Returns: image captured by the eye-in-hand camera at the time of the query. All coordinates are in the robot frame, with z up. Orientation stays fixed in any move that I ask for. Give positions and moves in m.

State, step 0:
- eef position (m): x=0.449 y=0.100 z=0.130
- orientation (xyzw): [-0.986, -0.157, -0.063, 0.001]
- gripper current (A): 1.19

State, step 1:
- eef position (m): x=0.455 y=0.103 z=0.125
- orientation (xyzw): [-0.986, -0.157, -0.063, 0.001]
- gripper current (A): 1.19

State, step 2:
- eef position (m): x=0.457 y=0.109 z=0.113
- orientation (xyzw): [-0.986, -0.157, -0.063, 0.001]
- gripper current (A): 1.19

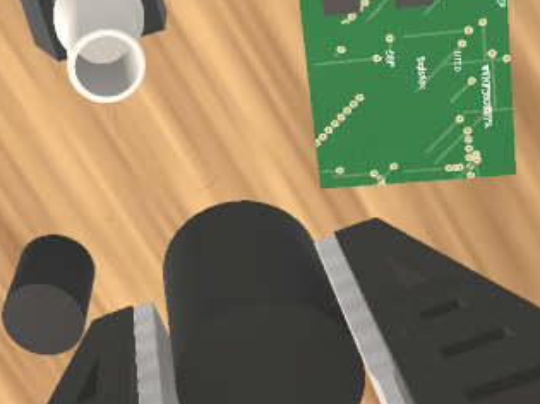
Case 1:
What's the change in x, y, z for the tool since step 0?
x=0.008 y=0.009 z=-0.017

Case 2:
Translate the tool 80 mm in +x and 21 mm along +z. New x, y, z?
x=0.537 y=0.109 z=0.134
